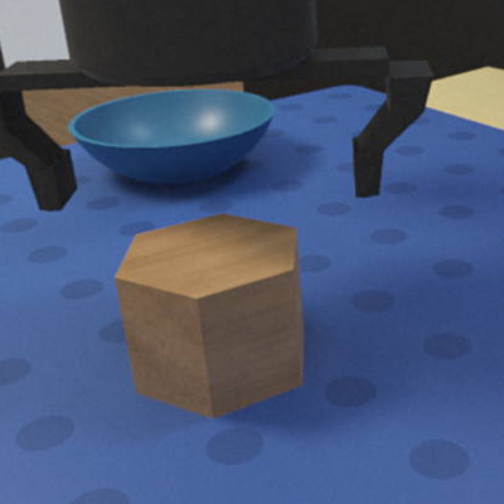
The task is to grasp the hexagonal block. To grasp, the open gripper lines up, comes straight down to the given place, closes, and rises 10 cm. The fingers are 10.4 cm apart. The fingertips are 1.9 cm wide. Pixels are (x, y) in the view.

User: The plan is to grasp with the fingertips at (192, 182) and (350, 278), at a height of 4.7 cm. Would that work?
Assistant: No
